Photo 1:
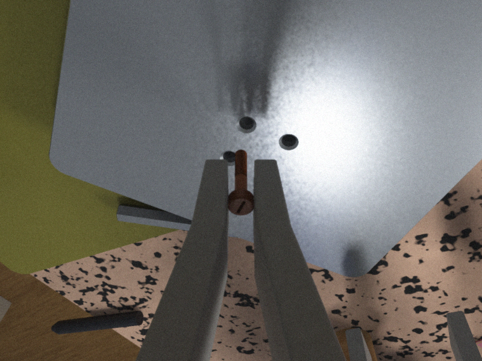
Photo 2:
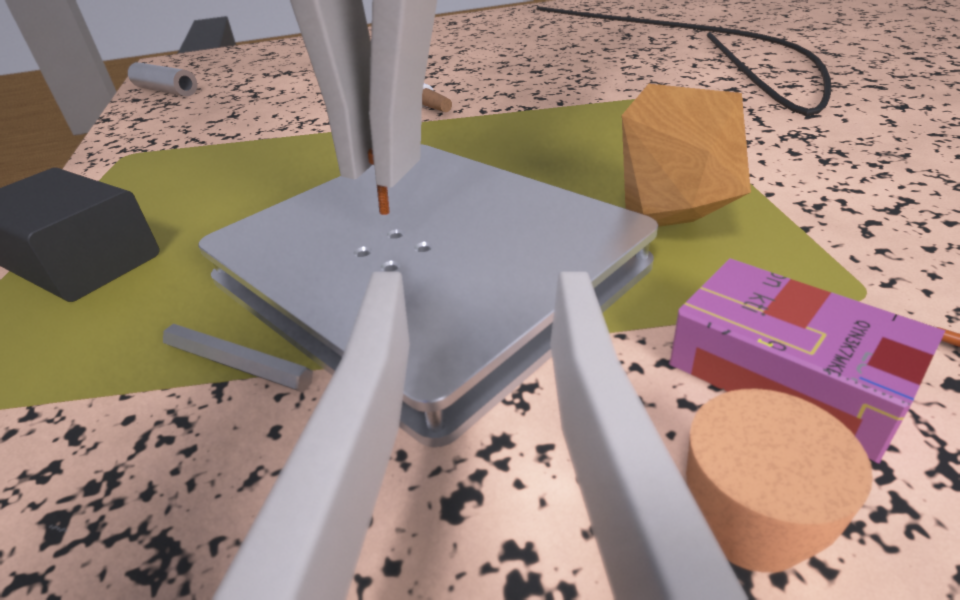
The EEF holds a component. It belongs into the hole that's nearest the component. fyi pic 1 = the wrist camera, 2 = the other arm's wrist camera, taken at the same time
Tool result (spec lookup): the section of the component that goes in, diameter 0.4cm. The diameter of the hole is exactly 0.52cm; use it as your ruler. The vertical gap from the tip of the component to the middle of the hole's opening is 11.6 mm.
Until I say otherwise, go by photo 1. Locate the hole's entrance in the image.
[246, 124]

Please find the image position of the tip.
[240, 154]

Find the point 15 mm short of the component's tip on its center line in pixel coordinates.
[240, 184]

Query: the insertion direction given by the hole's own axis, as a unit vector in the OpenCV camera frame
[0.11, -0.64, 0.76]

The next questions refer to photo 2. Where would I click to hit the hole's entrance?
[395, 234]

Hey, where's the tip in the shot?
[384, 212]

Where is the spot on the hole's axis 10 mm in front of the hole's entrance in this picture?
[391, 211]

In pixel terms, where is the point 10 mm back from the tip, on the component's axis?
[382, 189]

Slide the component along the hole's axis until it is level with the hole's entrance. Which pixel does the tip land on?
[389, 239]

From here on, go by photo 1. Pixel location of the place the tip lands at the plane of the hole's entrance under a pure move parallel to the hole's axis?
[244, 134]

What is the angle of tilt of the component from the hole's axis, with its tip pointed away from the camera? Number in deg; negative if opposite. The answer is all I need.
0

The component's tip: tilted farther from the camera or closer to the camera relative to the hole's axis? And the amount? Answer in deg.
0°

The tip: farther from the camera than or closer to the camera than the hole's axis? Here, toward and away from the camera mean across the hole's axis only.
Farther

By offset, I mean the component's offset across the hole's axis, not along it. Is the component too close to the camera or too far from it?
Too far
